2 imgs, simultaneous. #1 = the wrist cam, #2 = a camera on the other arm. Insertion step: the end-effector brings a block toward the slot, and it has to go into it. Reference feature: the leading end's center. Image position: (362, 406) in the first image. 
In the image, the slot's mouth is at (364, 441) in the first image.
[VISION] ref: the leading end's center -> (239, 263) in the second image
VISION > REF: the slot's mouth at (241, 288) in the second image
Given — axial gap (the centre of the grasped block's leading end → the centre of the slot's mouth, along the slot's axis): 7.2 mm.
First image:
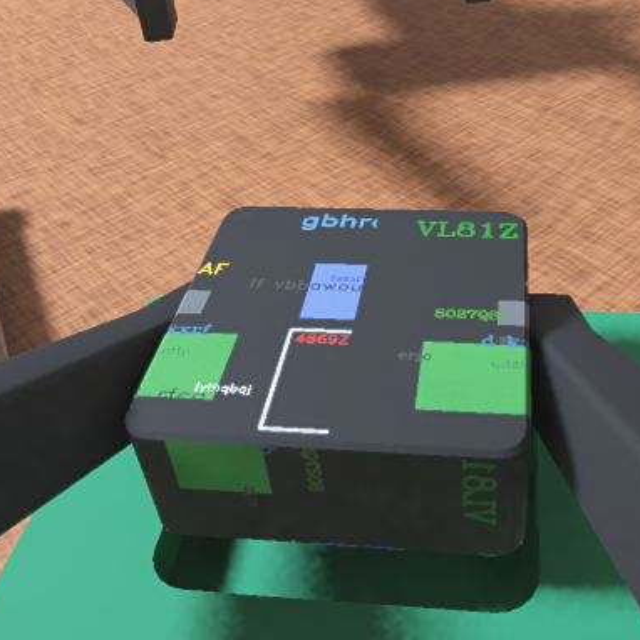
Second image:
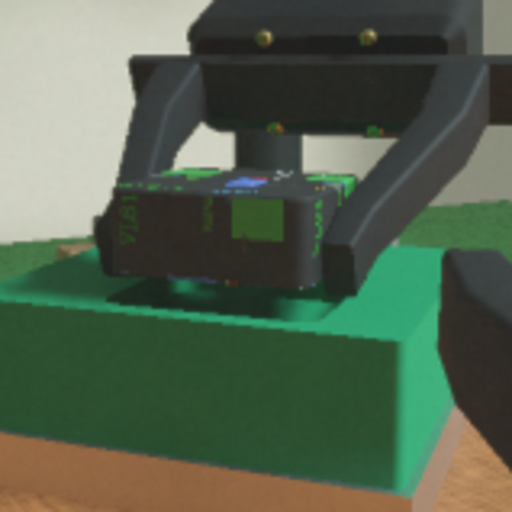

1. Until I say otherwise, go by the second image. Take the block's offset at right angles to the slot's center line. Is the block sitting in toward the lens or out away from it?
in

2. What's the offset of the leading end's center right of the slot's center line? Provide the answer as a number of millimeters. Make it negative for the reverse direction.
-0.4

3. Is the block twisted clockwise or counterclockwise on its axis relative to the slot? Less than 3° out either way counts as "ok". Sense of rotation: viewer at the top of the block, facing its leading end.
ok

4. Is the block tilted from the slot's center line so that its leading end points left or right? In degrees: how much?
0°

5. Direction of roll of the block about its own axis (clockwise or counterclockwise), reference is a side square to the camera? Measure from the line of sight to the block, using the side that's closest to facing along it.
clockwise

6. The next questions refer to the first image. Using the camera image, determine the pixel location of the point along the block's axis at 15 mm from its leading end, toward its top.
(354, 339)

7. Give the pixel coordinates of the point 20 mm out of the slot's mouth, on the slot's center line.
(354, 355)

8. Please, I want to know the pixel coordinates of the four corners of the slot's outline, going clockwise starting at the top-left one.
(243, 320), (534, 331), (541, 616), (139, 586)

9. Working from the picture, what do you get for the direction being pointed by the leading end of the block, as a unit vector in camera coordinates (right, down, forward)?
[0.05, 0.80, 0.59]

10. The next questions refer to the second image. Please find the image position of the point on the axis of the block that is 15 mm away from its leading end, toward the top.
(240, 206)

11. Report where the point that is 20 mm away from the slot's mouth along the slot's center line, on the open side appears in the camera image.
(241, 214)

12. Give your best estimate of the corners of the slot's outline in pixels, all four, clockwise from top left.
(96, 302), (182, 261), (370, 276), (317, 324)

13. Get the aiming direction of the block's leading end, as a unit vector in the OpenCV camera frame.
[0.00, 0.99, 0.12]

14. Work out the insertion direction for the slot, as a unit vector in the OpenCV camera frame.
[0.00, 0.99, 0.12]

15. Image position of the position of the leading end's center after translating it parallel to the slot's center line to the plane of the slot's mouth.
(239, 289)

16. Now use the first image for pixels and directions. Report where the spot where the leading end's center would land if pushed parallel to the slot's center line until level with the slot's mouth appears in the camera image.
(365, 435)
